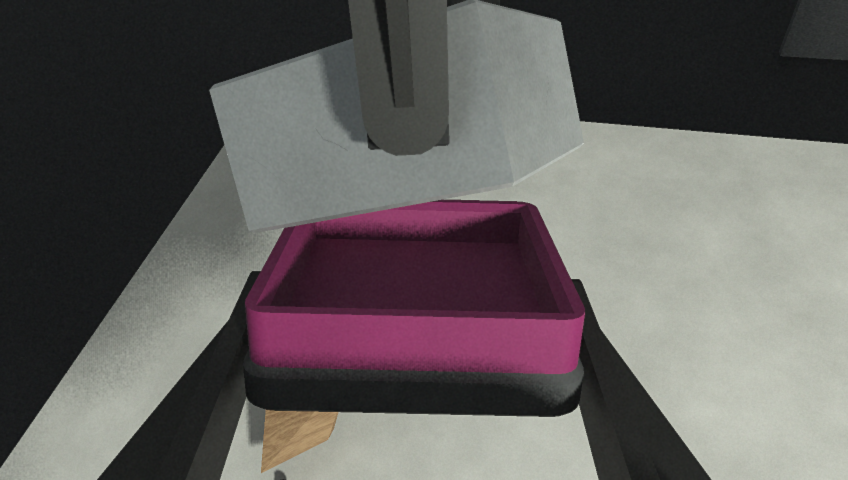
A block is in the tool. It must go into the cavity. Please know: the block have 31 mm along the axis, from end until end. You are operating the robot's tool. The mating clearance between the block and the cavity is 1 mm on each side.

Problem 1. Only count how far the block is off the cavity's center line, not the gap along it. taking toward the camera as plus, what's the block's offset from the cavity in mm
+7 mm
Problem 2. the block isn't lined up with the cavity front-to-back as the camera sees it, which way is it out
forward, toward the camera
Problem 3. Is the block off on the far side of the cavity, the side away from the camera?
No
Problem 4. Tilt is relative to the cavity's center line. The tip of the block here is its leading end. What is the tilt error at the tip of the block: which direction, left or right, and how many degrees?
Right, 15°
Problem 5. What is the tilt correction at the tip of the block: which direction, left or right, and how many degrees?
Left, 15°
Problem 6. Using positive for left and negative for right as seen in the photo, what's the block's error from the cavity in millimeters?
-3 mm
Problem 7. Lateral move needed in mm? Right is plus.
-3 mm
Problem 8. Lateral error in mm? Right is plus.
3 mm
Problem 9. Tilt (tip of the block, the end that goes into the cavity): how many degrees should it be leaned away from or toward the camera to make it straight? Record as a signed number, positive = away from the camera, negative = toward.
14°
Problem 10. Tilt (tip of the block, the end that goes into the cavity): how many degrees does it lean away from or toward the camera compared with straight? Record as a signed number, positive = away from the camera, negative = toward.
-14°
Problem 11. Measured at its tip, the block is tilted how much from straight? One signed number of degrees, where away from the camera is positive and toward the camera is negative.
-14°
